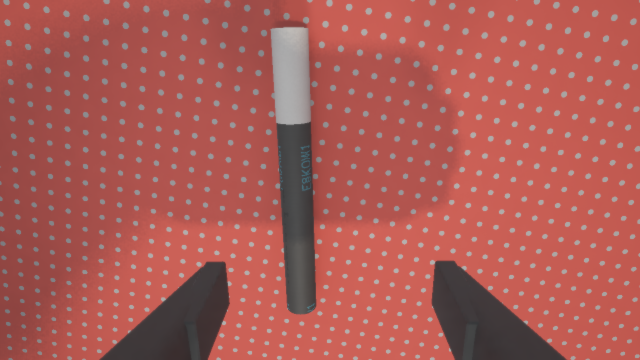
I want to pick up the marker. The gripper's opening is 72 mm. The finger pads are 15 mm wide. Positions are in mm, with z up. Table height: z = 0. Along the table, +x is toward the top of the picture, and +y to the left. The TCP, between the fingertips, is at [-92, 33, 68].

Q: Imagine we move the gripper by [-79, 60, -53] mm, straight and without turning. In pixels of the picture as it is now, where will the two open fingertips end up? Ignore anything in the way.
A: [154, 352] and [285, 352]

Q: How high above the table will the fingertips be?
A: 15 mm

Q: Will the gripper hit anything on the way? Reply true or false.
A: false

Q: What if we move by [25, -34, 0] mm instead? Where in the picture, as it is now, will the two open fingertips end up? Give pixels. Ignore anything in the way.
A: [323, 220] and [543, 219]

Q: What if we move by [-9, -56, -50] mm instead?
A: [370, 243] and [522, 242]

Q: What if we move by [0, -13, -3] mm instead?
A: [266, 278] and [467, 277]
